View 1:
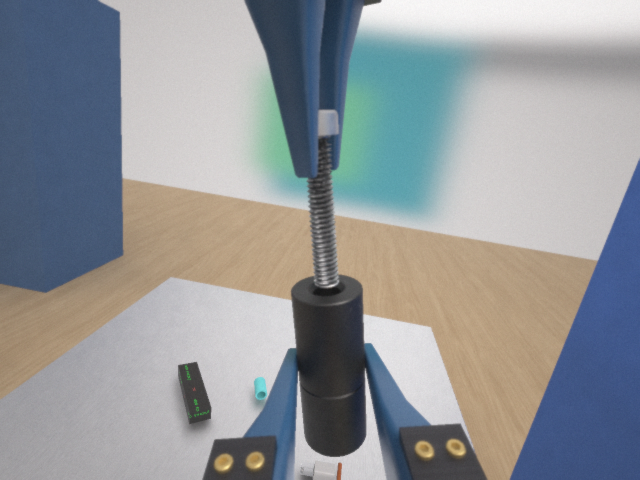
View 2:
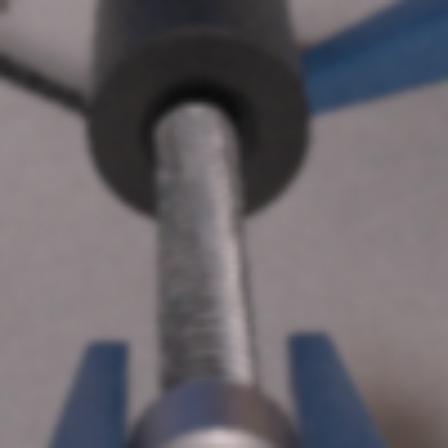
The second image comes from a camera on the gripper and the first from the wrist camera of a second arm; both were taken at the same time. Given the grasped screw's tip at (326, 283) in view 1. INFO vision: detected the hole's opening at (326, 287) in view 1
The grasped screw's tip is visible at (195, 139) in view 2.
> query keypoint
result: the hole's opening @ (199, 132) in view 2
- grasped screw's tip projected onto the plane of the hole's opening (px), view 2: (194, 133)
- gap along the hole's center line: 1.6 mm
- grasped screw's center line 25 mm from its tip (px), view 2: (201, 253)
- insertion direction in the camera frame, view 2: [-0.02, -0.33, 0.94]
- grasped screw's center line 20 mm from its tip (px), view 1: (323, 235)
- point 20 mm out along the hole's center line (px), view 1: (323, 239)
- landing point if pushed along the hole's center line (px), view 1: (326, 287)
